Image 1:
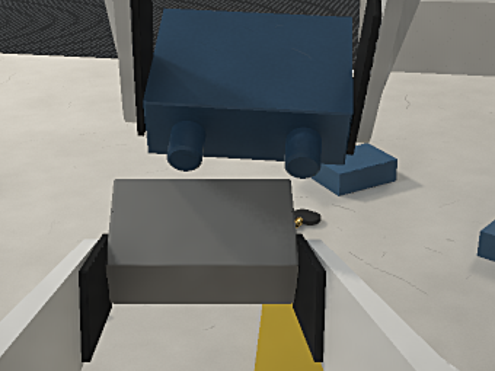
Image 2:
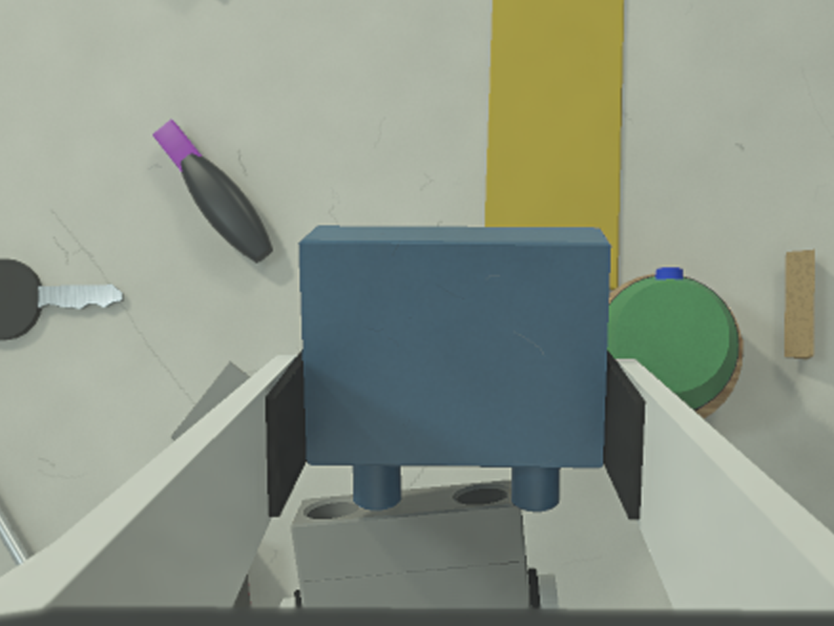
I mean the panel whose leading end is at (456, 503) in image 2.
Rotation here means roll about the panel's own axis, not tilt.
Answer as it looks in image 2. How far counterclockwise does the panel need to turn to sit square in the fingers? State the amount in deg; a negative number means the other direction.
2
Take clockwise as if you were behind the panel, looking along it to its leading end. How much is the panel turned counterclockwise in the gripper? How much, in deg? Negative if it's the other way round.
-2
